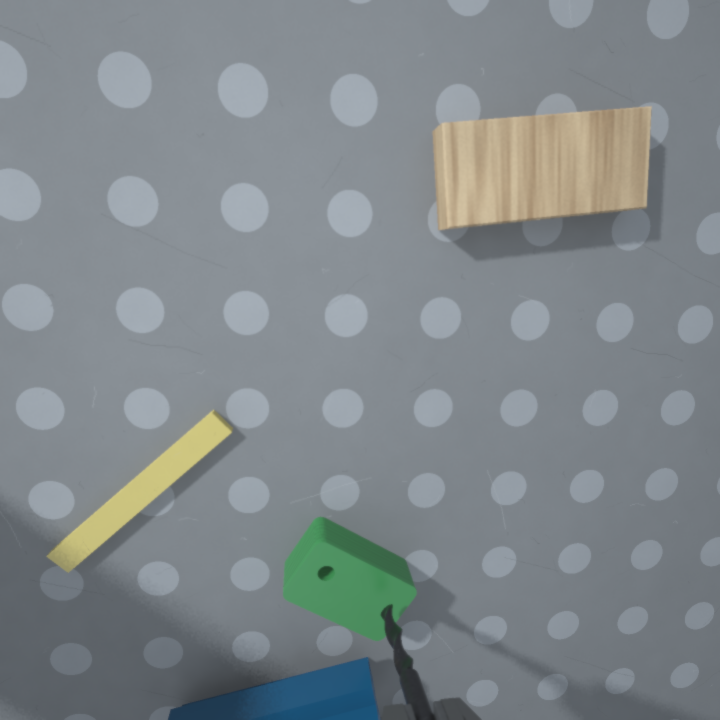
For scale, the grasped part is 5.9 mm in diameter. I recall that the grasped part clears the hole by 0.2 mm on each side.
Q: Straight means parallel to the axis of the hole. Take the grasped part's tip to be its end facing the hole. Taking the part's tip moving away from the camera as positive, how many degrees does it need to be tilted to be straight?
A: -11°

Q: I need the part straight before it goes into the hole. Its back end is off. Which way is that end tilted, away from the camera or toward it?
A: Toward the camera.

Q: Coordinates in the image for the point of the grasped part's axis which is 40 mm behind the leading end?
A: (414, 694)

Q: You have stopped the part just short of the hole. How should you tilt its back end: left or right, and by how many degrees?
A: Left, 2°

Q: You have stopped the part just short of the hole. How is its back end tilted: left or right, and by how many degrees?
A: Right, 2°

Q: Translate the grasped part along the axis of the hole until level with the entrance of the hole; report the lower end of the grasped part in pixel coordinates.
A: (383, 598)

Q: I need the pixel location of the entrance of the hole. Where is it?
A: (326, 573)

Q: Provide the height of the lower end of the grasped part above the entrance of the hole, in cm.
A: 0.6 cm

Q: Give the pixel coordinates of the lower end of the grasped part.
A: (386, 610)

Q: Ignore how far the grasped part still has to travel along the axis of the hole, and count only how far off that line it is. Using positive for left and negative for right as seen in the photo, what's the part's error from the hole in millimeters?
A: -20 mm

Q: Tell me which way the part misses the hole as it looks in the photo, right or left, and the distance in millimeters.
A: Right, 20 millimeters

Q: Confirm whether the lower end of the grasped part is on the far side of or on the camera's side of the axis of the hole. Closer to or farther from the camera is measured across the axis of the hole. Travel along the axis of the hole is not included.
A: far side

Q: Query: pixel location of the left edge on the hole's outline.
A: (317, 575)

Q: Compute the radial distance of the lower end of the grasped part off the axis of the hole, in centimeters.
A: 2.5 cm
